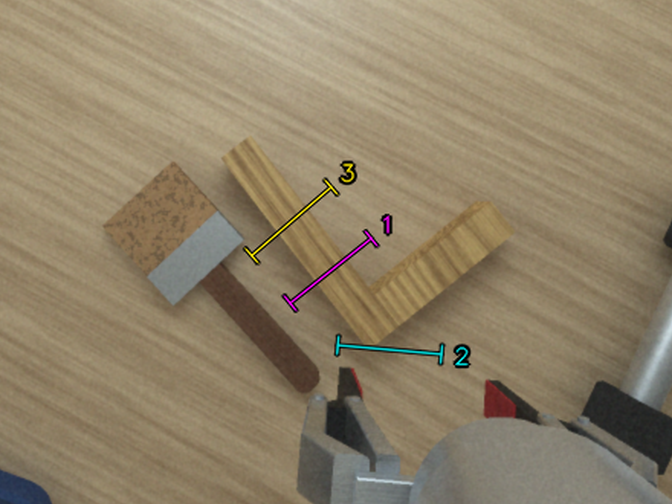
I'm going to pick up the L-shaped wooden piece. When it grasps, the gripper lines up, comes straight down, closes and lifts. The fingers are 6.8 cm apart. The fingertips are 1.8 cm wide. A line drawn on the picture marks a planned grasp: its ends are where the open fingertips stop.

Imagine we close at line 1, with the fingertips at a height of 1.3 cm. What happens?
It's held firmly, and lifts cleanly.
